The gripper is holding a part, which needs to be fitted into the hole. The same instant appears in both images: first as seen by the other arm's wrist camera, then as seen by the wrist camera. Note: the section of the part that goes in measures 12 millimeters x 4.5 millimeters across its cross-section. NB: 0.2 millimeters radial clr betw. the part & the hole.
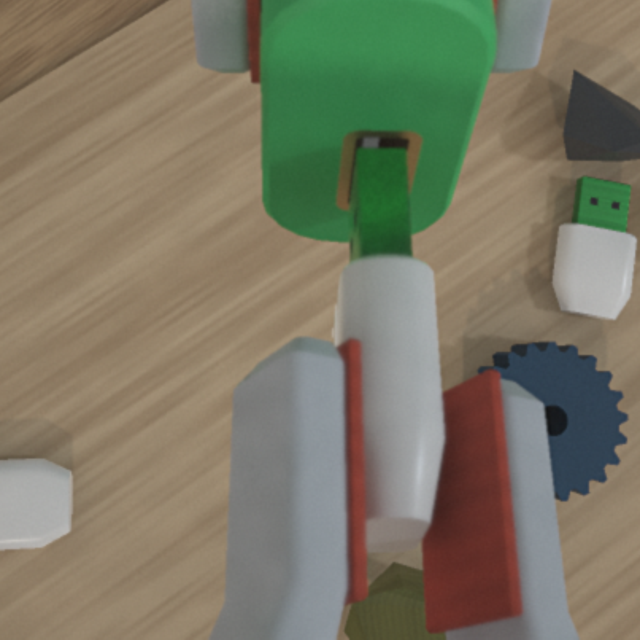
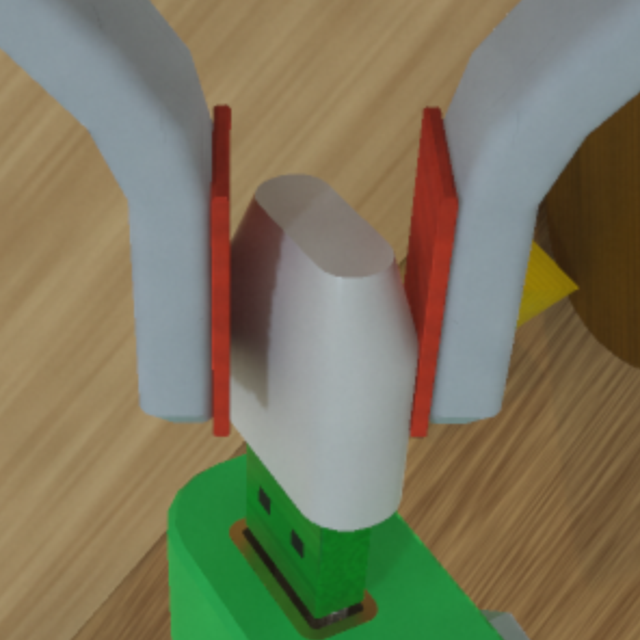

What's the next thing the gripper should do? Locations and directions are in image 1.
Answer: It's lined up and straight, so guide it straight in.
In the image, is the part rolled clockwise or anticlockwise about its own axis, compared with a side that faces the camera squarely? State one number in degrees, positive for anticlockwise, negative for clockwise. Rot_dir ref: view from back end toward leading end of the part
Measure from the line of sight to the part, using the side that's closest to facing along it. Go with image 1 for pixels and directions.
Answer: -6
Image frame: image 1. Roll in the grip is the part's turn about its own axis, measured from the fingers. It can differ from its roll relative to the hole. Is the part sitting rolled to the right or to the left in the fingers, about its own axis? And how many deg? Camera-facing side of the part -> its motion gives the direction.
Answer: 27 degrees left
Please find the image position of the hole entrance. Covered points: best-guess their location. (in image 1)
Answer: [377, 173]
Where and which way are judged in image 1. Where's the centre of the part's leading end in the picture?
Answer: [376, 180]
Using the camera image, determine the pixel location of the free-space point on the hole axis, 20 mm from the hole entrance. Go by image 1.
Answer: [384, 376]
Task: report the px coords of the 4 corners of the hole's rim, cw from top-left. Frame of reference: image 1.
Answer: [356, 136], [410, 137], [396, 205], [347, 204]
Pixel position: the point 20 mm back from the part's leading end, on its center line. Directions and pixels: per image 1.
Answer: [383, 386]
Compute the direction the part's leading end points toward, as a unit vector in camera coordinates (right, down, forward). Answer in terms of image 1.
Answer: [0.01, -0.85, 0.52]
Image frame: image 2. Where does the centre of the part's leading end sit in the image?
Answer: [303, 562]
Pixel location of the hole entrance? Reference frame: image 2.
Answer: [301, 569]
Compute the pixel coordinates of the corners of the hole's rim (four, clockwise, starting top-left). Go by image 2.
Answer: [240, 530], [290, 512], [366, 610], [313, 631]
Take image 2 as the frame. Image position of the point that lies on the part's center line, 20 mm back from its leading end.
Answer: [314, 369]
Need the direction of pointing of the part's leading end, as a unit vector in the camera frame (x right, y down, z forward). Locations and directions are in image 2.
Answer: [-0.01, 0.68, 0.73]
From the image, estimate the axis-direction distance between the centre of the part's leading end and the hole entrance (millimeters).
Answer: 1
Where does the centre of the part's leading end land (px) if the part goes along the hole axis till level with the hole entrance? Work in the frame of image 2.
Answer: [302, 569]
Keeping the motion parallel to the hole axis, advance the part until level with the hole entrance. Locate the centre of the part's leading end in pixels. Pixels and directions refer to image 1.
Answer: [375, 173]
